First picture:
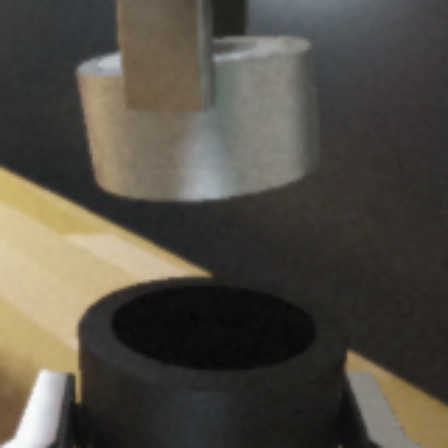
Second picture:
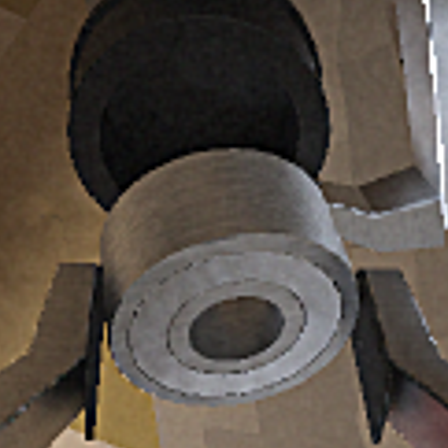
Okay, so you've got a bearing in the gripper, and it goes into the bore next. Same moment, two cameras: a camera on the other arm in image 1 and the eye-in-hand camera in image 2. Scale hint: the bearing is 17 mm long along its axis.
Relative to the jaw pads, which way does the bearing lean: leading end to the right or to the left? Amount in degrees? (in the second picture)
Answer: 7° left
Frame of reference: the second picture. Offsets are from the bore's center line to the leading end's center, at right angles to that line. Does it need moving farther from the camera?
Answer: No.
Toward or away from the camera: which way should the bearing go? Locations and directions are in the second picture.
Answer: Toward the camera
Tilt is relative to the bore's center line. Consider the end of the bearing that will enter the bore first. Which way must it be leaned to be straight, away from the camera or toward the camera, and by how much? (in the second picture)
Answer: Away from the camera, 6°
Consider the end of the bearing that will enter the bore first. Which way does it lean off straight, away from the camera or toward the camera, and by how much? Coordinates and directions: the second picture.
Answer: Toward the camera, 6°
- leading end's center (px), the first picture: (207, 161)
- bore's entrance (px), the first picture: (213, 321)
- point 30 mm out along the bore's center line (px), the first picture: (218, 145)
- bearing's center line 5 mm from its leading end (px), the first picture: (203, 130)
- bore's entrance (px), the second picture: (199, 139)
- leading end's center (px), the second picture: (215, 243)
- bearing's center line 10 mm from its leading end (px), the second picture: (227, 291)
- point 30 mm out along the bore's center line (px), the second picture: (206, 244)
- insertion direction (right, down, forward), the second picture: [0.09, -0.55, 0.83]
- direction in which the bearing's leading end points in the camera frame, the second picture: [-0.04, -0.63, 0.78]
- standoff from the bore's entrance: 28 mm
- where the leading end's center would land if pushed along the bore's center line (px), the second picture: (207, 147)
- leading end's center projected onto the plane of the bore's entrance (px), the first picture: (203, 324)
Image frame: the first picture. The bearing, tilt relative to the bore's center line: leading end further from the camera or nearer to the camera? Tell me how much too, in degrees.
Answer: 6° further
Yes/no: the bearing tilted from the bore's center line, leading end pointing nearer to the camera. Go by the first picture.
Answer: no
